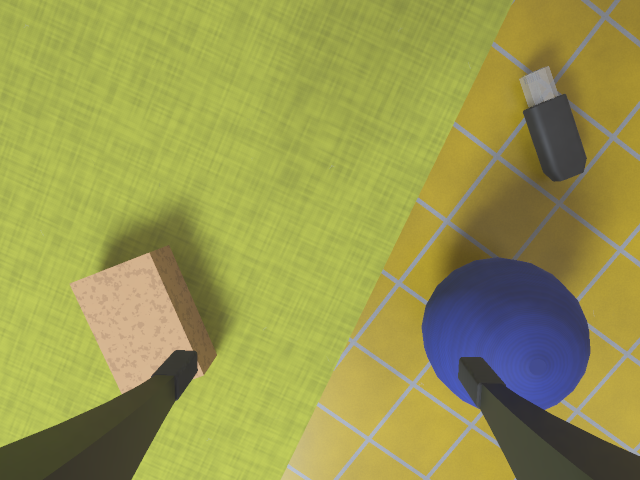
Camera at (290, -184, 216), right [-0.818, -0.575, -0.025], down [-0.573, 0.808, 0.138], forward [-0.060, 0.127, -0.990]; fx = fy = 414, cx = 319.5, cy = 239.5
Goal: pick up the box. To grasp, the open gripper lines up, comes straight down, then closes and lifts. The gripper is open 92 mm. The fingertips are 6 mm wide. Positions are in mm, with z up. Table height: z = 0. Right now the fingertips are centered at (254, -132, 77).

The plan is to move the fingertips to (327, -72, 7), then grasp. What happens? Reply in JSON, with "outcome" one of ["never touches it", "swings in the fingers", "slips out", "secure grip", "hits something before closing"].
{"outcome": "secure grip"}

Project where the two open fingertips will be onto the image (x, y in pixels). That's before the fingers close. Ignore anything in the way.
(64, 313) and (236, 317)

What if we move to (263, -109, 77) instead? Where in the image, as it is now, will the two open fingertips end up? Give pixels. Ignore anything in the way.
(142, 394) and (398, 401)
